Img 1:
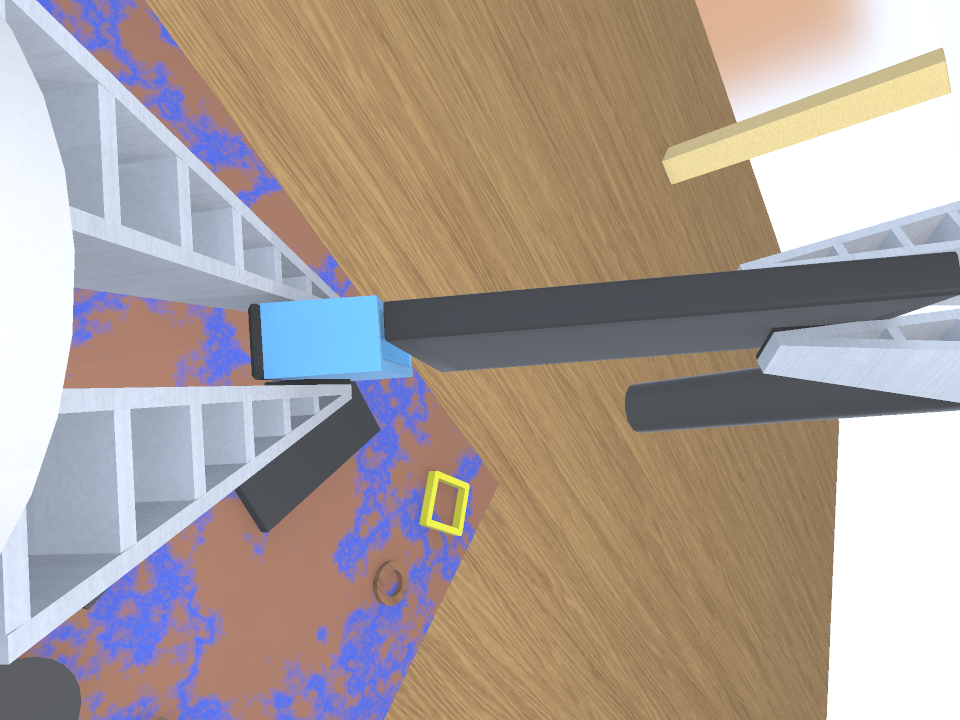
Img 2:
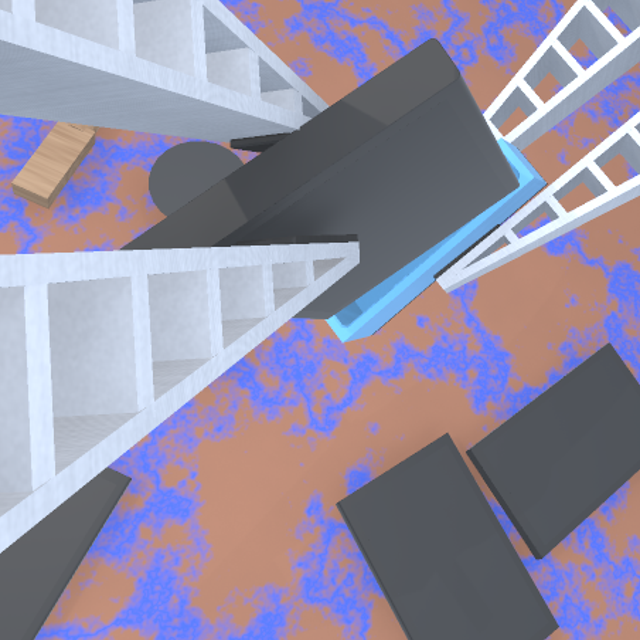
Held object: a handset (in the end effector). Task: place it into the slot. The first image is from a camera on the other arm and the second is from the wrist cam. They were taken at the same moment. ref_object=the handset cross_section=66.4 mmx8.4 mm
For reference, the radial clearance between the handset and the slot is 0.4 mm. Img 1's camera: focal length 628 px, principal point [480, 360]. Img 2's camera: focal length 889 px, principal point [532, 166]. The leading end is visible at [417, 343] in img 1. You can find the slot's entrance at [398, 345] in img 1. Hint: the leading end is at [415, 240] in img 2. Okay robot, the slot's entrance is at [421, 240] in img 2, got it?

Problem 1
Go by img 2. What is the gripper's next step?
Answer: Tilt the handset's tail end 5° toward the bottom of the picture and 6° to the far side, pivoting on its leading end. Twist it 5° counterclockwise, as seen from its tail end. Then guide it straight in.
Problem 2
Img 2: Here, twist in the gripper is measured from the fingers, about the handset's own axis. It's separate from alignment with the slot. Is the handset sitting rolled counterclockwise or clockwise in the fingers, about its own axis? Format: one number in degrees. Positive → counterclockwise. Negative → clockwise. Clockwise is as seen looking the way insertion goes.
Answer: 30
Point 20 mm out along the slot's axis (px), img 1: [476, 339]
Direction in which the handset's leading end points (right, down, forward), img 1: [-0.99, 0.08, 0.11]
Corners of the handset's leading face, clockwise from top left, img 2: [309, 296], [504, 161], [521, 185], [325, 321]
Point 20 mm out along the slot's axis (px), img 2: [399, 239]
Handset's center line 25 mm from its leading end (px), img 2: [396, 231]
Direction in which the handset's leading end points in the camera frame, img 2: [0.07, 0.18, 0.98]
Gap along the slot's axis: 4.9 mm
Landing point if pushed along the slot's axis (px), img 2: [421, 241]
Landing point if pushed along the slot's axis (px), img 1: [398, 345]
